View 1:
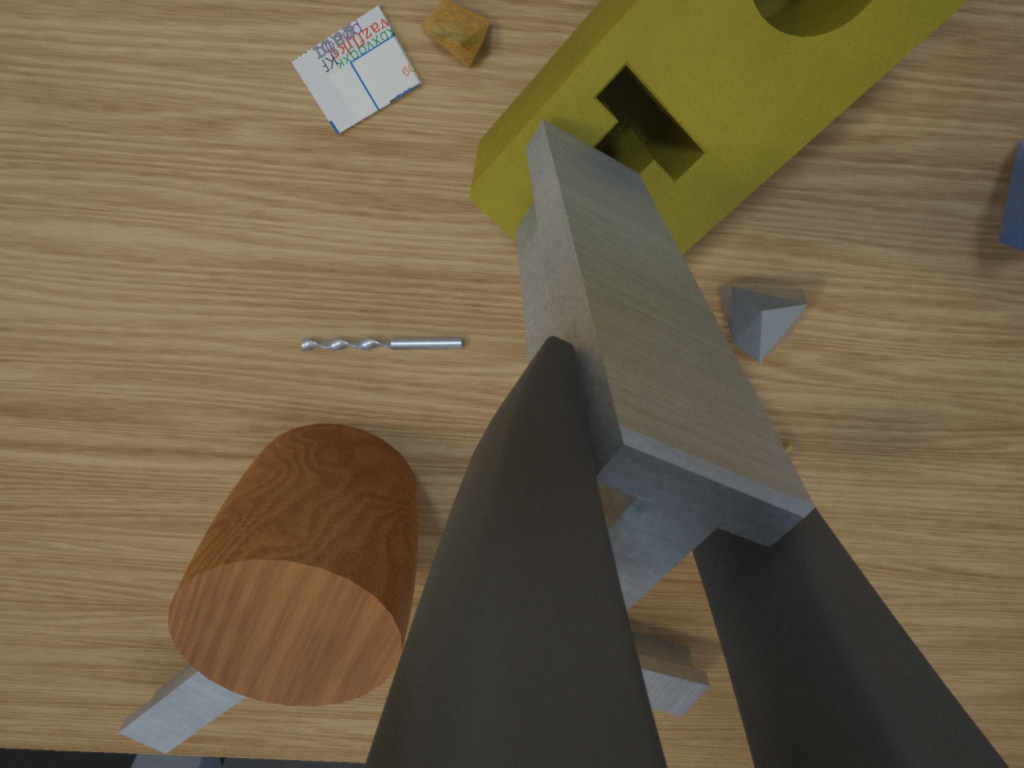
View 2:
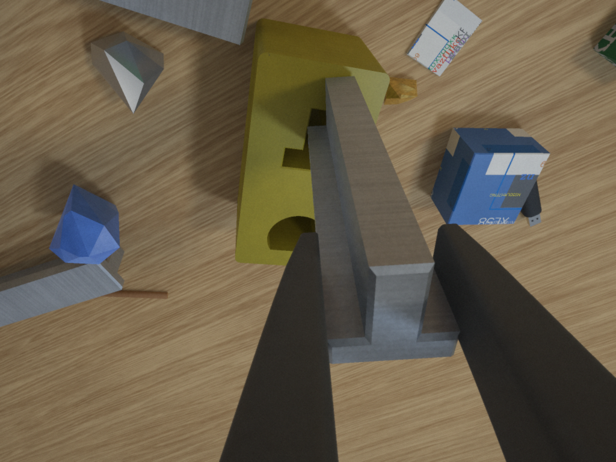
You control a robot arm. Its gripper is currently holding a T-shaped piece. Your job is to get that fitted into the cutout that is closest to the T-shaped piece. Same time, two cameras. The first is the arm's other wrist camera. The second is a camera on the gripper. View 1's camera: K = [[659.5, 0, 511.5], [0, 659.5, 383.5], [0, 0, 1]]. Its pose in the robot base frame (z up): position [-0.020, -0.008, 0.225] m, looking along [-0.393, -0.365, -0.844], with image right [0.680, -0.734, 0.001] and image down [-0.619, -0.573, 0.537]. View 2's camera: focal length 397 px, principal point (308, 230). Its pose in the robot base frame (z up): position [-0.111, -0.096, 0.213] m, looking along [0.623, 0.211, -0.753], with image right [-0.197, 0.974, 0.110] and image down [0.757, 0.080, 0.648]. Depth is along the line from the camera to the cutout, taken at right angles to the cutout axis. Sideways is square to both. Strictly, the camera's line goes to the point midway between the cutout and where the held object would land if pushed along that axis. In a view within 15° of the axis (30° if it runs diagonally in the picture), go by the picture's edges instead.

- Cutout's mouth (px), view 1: (622, 157)
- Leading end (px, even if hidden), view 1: (561, 193)
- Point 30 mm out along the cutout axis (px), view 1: (641, 191)
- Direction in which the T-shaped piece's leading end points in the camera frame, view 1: [-0.04, -0.61, 0.79]
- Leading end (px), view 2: (339, 110)
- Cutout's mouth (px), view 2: (319, 142)
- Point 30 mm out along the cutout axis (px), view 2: (329, 179)
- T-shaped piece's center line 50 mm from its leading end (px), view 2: (354, 166)
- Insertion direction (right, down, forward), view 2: [-0.11, -0.65, 0.75]
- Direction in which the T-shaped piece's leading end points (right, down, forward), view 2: [-0.04, -0.61, 0.79]
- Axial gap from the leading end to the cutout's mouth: 1 mm
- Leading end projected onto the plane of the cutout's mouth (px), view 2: (339, 108)
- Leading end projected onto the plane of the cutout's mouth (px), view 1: (561, 192)
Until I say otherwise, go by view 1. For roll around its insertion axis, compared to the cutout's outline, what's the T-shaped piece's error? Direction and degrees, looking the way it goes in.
Counterclockwise 14°
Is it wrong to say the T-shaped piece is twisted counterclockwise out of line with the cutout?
No
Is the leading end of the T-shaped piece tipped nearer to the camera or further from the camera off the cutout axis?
Nearer
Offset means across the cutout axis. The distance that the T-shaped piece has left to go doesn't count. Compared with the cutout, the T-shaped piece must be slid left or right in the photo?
Right
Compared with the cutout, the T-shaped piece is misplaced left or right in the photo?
Left
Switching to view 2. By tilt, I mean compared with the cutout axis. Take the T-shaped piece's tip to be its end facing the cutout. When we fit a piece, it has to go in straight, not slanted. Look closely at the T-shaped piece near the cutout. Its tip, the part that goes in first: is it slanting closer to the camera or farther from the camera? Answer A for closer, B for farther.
B
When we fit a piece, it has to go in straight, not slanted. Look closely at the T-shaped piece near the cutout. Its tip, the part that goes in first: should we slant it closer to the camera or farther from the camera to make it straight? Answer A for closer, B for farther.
A
